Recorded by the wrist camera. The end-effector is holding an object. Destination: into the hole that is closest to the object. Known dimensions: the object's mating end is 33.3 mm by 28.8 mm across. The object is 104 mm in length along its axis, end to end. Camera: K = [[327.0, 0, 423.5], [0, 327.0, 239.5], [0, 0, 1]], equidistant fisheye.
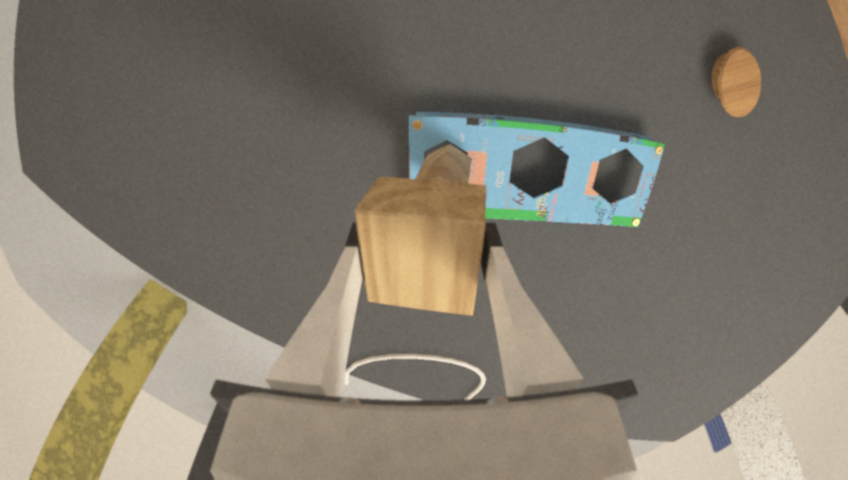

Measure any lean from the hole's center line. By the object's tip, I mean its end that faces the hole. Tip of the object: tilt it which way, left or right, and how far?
7° to the left
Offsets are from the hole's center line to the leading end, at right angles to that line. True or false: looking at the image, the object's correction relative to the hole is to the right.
False
